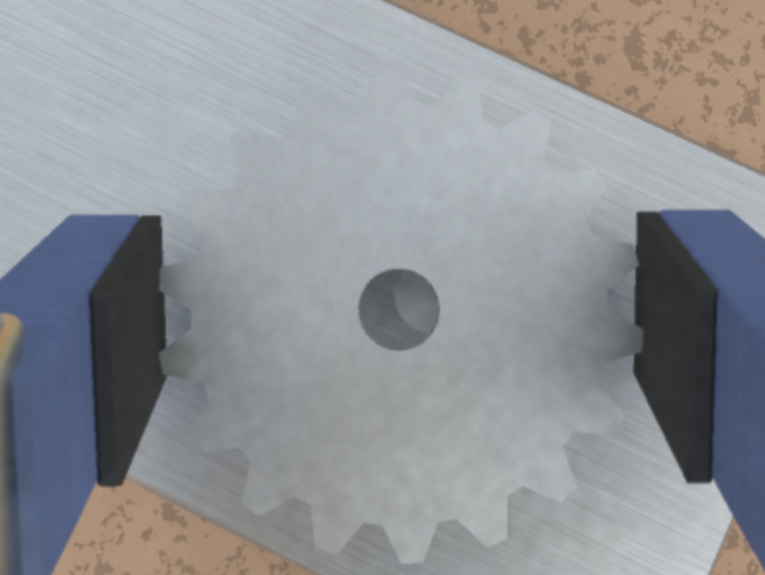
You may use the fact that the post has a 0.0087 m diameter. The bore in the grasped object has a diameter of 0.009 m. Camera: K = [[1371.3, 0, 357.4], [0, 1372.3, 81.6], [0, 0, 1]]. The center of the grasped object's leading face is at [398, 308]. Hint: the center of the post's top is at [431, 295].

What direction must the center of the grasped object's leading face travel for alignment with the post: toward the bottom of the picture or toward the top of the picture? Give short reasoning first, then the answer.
Leading end at [398, 308], post at [431, 295]
Gap along the axis ≈ 5.2 mm
Pushed straight on, it lands at [398, 308]
Its miss has a component of 12.8 px toward the bottom of the picture
Scale that way ≈ 8.49 px/mm
Offset = 12.8 / 8.49 = 1.5 mm
Final answer: up

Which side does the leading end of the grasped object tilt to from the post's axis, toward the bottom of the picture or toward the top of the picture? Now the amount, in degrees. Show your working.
Leading end at [398, 308]
10 mm back along its center line: [399, 309]
If it were straight, that would be at [397, 308]
The difference has a component of 1.0 px toward the bottom of the picture
At about 9.35 px/mm, that's 1.0 / 9.35 = 0.1 mm
Its back end leans asin(0.1 / 10) = 1° that way, so its leading end points toward the top of the picture
Final answer: 1° up
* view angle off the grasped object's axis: 1°
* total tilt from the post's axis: 1°
